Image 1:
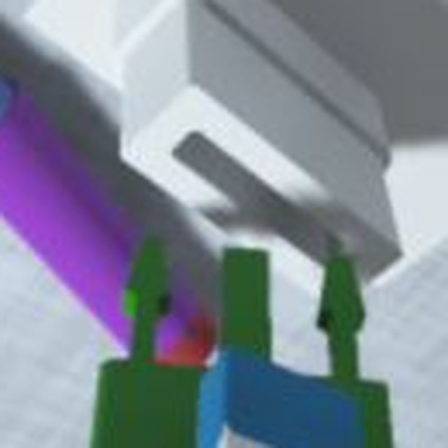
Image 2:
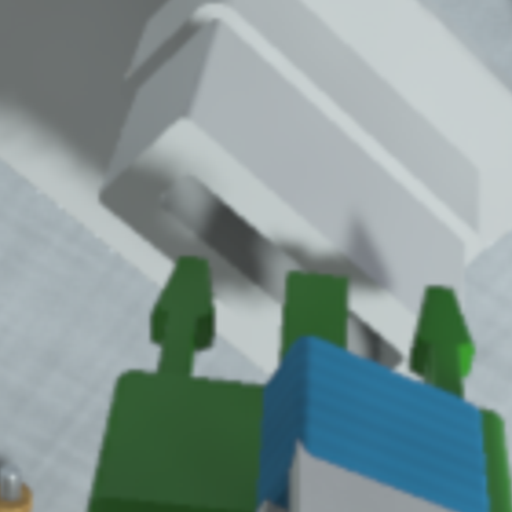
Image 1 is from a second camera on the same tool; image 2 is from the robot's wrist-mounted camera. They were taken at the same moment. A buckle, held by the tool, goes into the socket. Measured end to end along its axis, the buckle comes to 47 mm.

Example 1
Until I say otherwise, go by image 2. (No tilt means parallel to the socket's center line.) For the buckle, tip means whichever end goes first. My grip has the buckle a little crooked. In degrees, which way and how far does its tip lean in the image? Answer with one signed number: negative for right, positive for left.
3°
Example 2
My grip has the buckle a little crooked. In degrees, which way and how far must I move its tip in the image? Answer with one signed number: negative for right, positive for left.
-3°
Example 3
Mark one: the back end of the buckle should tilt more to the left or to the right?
left
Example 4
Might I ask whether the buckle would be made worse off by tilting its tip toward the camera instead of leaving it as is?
No
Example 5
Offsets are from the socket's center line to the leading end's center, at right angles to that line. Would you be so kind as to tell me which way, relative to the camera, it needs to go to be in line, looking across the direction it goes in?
Away from the camera
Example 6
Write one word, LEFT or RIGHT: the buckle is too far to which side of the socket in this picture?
RIGHT
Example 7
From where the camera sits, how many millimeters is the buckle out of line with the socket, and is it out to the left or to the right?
3.6 mm, to the right
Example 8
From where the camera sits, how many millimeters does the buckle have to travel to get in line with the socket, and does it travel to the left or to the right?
3.6 mm, to the left
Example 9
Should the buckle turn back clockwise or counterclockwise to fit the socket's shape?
clockwise
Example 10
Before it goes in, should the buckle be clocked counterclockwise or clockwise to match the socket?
clockwise
